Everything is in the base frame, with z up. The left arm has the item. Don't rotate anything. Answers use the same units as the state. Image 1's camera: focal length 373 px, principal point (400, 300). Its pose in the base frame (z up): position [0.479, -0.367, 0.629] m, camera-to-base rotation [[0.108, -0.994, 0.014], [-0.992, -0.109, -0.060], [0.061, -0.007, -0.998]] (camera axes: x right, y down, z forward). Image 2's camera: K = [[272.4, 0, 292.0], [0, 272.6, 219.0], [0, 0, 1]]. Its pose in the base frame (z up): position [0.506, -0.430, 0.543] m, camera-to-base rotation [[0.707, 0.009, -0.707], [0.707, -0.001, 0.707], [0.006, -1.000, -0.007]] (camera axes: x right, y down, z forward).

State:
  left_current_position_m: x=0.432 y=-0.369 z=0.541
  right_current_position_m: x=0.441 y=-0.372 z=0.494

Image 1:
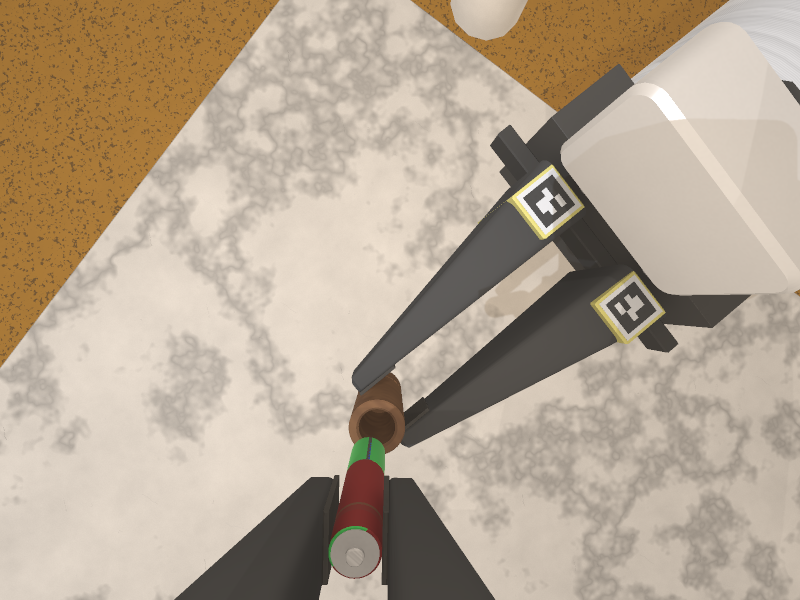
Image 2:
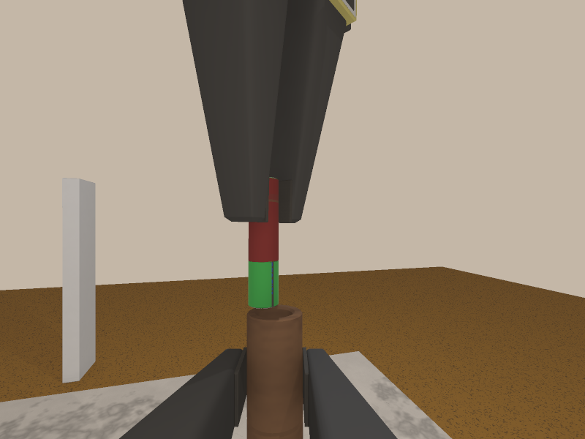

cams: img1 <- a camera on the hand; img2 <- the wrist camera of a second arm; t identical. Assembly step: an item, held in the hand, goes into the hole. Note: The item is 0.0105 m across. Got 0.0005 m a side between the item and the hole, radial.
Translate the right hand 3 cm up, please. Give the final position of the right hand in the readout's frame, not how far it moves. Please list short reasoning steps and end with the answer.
Now at x=0.441 y=-0.372 z=0.494
Move by x=0.000 y=0.000 z=0.030
x: 0.441 + 0.000 = 0.441
y: -0.372 + 0.000 = -0.372
z: 0.494 + 0.030 = 0.524
Final answer: x=0.441 y=-0.372 z=0.524

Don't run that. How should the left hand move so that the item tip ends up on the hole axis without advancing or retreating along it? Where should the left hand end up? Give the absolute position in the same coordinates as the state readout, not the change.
x=0.440 y=-0.371 z=0.541
